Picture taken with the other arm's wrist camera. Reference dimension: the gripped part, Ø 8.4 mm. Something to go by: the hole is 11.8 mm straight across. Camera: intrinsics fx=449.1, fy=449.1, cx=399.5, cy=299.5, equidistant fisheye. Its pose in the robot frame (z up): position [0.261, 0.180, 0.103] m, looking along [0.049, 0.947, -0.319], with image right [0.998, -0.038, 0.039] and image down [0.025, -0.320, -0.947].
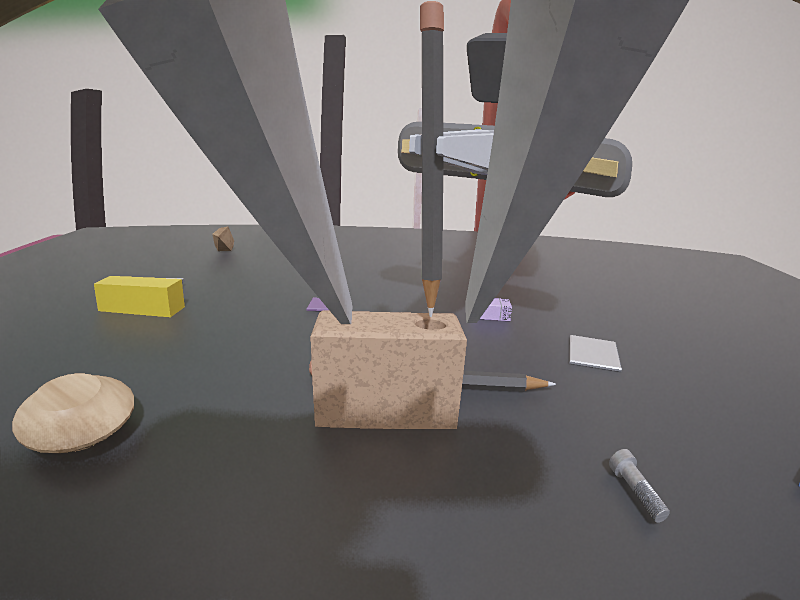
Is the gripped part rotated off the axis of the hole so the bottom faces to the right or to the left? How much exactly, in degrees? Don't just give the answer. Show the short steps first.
Bottom at (430, 316)
50 mm back along its center line: (432, 182)
If it were straight, that would be at (438, 182)
The difference has a component of 6.3 px to the left
At about 2.85 px/mm, that's 6.3 / 2.85 = 2.2 mm
Its upper end leans asin(2.2 / 50) = 3° that way, so its bottom points to the right
Answer: right, 3°
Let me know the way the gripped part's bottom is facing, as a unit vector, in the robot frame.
[0.04, -0.03, -1.00]
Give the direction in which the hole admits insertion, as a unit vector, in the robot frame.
[0.00, 0.00, -1.00]
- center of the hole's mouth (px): (430, 323)
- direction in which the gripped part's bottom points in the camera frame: [0.00, 0.96, 0.30]
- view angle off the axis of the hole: 69°
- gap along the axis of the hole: 2.8 mm
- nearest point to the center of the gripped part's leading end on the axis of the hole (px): (431, 316)
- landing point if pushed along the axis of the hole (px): (430, 323)
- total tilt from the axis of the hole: 3°
